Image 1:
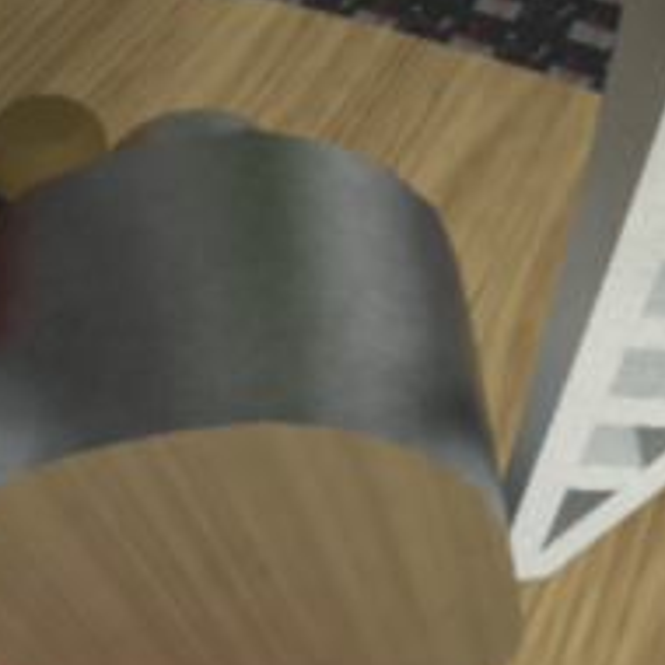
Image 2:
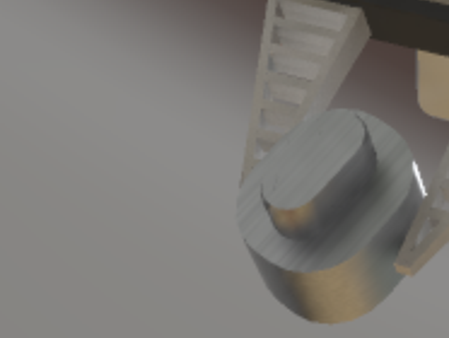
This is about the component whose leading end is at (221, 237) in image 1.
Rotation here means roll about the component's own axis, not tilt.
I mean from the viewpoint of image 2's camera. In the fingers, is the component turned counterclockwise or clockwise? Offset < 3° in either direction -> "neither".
clockwise
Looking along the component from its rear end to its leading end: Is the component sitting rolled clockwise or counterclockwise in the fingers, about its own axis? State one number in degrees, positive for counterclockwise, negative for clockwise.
+16.8
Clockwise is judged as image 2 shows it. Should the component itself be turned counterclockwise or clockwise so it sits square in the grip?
counterclockwise
